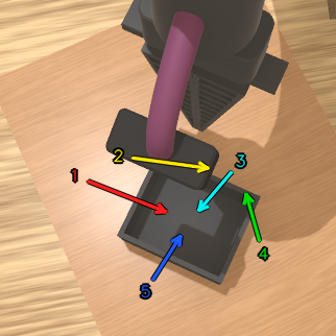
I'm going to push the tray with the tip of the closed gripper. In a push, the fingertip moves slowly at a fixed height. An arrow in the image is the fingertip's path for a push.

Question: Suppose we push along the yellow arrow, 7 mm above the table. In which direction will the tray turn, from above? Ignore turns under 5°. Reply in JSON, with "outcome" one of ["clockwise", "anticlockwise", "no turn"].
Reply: {"outcome": "clockwise"}
